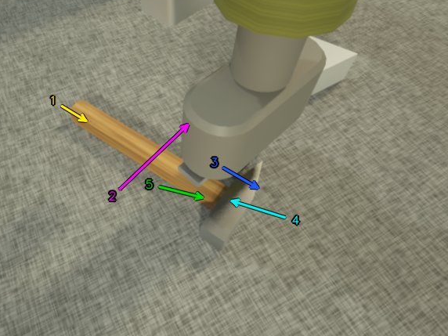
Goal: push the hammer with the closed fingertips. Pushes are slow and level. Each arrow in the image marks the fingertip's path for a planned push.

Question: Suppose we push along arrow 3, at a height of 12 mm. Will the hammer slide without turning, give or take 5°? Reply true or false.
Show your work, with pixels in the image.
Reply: The push goes from [223, 167] to [257, 187].
In the image, it goes mostly right.
The center of mass is at [220, 200].
The push's line passes above the center of mass.
Pushing right, above the center of mass, turns it clockwise.
Answer: false
